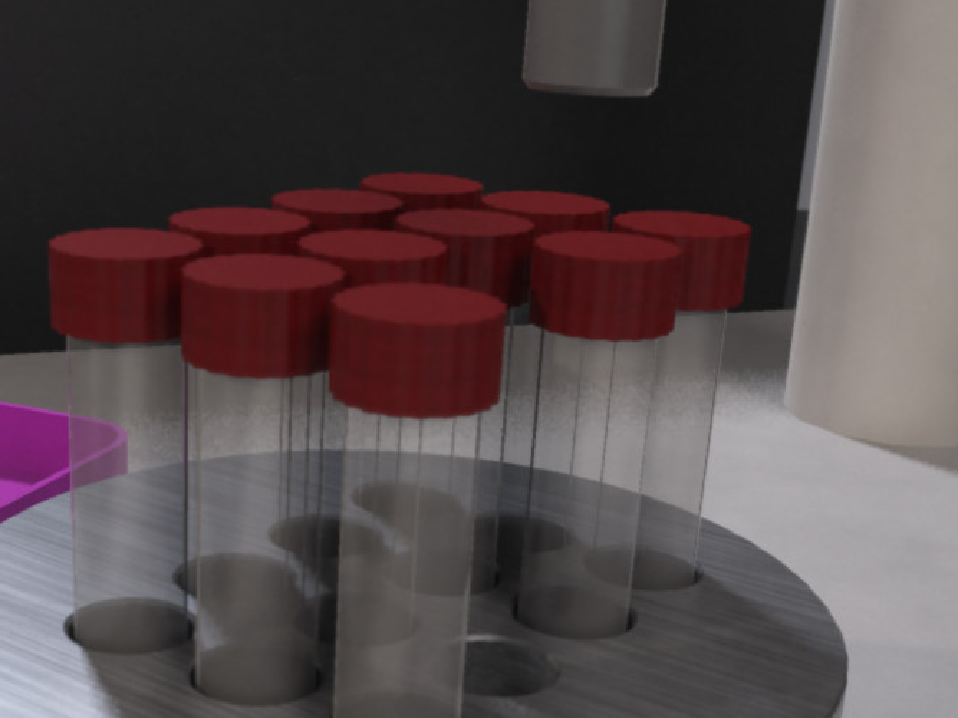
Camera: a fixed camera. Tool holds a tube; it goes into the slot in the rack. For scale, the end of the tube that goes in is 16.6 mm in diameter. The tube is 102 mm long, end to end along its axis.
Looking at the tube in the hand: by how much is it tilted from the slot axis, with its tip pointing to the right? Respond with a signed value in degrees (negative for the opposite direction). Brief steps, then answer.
Tip at (588, 90)
10 mm back along its center line: (596, 6)
If it were straight, that would be at (596, 6)
The difference has a component of 0.5 px to the right
At about 8.23 px/mm, that's 0.5 / 8.23 = 0.1 mm
Its top leans asin(0.1 / 10) = 1° that way, so its tip points to the left
Answer: -1
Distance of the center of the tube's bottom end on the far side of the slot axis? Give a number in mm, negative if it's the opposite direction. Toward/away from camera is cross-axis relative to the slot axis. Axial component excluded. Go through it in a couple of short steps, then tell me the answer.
Tip at (588, 90), slot at (491, 664)
Gap along the axis ≈ 79.7 mm
Pushed straight in, it lands at (537, 664)
Its miss has a component of 4.6 px further from the camera
Scale that way ≈ 3.09 px/mm
Offset = 4.6 / 3.09 = 1.5 mm
Answer: +1.5
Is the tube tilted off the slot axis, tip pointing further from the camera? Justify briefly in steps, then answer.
If it were straight, the tube would be seen about 84° from end-on
It's seen about 86° from end-on
Its top leans 86 - 84 = 2° further from the camera, so its tip points nearer to the camera
Answer: No
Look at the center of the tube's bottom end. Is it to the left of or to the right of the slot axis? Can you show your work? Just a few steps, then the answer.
Tip at (588, 90), slot at (491, 664)
Gap along the axis ≈ 79.7 mm
Pushed straight in, it lands at (537, 664)
Its miss has a component of 46.1 px to the right
Scale that way ≈ 7.06 px/mm
Offset = 46.1 / 7.06 = 6.5 mm
Answer: Right
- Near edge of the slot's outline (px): (487, 694)
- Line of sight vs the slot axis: 64 degrees
